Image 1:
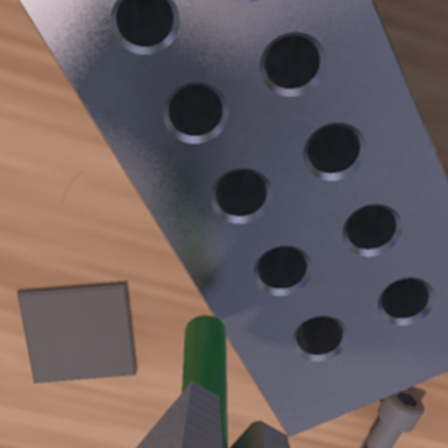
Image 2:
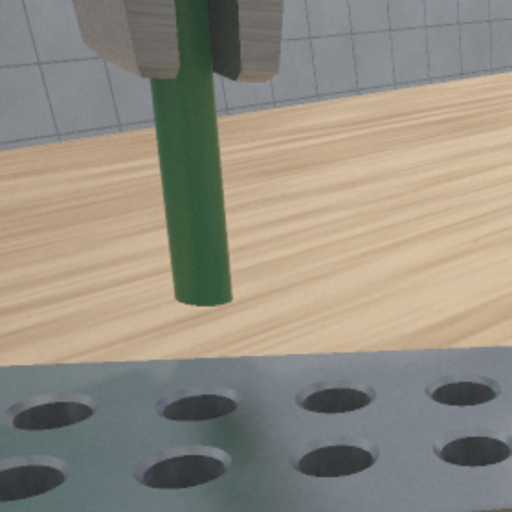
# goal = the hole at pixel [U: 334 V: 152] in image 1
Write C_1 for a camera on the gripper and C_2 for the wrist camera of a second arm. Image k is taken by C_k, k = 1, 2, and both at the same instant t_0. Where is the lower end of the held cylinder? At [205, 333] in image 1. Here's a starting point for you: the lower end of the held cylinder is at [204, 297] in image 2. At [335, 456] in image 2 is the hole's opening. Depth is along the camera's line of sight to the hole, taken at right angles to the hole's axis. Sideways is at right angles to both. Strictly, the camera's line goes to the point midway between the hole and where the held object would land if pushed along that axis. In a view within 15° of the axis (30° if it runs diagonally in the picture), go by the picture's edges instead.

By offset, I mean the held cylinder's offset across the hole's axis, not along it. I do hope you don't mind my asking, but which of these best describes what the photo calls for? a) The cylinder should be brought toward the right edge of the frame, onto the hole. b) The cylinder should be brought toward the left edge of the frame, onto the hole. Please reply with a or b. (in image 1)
a
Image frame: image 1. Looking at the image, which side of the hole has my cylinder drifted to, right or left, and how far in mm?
Left, 29.3 mm
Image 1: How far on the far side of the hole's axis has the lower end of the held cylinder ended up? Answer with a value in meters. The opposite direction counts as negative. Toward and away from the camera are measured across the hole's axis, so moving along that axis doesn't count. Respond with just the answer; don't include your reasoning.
0.0246
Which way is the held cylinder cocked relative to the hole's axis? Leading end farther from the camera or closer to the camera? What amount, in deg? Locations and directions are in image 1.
4 degrees farther
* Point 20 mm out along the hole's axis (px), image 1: [357, 208]
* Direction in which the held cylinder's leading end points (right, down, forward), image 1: [0.03, -0.50, 0.87]
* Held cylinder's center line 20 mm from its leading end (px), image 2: [189, 155]
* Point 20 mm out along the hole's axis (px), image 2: [313, 309]
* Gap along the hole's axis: 0.0090 m
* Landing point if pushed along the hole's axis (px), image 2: [215, 354]
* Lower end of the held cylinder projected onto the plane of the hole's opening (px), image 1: [202, 304]
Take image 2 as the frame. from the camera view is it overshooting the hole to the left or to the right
to the left
